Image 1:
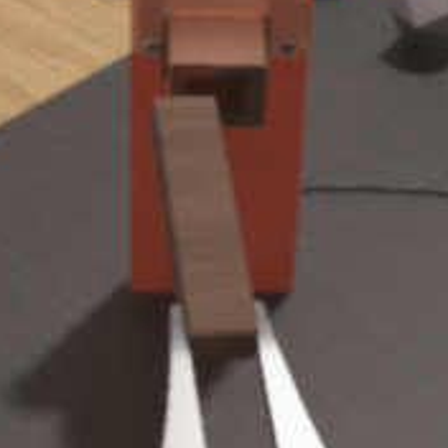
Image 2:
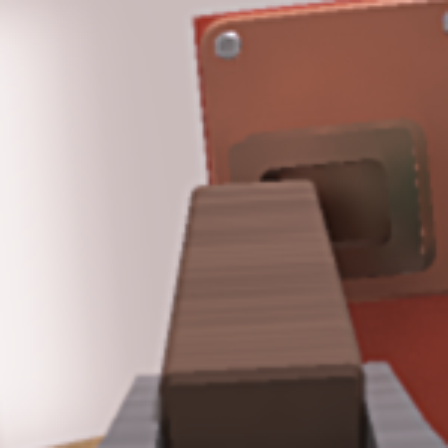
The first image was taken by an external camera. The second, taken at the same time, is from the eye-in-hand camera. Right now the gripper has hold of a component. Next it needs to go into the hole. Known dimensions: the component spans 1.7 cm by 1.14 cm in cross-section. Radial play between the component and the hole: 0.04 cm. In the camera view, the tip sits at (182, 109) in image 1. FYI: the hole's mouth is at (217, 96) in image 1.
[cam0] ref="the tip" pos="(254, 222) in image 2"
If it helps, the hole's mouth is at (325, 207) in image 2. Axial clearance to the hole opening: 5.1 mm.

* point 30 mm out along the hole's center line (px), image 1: (221, 163)
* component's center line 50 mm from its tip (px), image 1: (207, 257)
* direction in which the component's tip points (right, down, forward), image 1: [-0.14, -0.65, 0.75]
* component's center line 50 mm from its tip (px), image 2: (259, 334)
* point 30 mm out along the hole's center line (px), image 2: (307, 215)
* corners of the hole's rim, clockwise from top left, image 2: (258, 170), (384, 158), (392, 244), (266, 255)
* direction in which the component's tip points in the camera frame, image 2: [0.02, -0.24, 0.97]
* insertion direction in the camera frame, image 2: [0.15, -0.05, 0.99]
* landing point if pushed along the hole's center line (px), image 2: (258, 220)
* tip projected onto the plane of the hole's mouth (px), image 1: (182, 98)

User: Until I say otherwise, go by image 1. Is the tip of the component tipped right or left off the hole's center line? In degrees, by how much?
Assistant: left, 6 degrees

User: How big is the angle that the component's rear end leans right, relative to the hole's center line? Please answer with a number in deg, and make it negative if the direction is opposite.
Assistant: 6

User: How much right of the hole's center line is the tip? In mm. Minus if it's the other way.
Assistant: -9.7

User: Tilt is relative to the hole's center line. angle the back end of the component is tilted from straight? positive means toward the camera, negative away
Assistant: -12°
